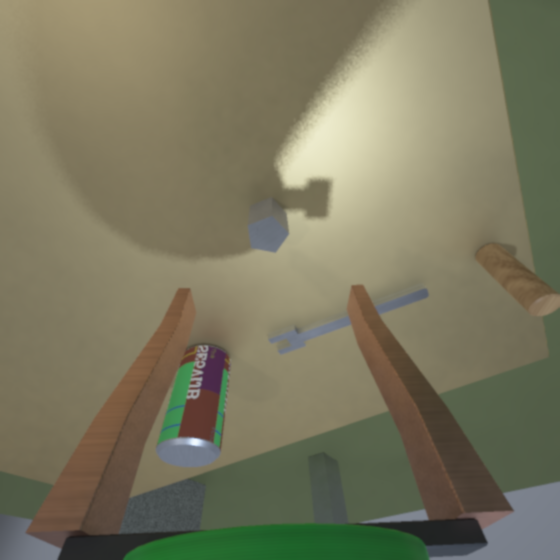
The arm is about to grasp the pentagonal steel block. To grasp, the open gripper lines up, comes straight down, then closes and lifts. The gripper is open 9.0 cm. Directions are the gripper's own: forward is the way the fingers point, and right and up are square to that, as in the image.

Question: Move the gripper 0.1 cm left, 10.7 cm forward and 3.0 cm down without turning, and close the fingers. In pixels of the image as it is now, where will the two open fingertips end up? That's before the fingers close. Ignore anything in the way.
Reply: (221, 247) and (317, 245)

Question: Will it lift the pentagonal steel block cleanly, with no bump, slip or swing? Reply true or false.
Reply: false

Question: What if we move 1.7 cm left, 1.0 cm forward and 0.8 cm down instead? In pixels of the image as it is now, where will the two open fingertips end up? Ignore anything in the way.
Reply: (171, 300) and (315, 297)

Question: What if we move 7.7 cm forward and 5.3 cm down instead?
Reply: (221, 286) and (321, 284)

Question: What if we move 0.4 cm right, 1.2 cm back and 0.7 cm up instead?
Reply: (193, 306) and (363, 303)

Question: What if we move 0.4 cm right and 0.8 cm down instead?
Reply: (202, 311) and (352, 307)

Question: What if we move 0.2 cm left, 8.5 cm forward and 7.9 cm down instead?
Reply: (223, 302) and (315, 300)

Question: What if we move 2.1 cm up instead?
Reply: (186, 271) and (354, 268)

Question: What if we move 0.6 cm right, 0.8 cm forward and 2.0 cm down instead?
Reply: (210, 315) and (350, 312)
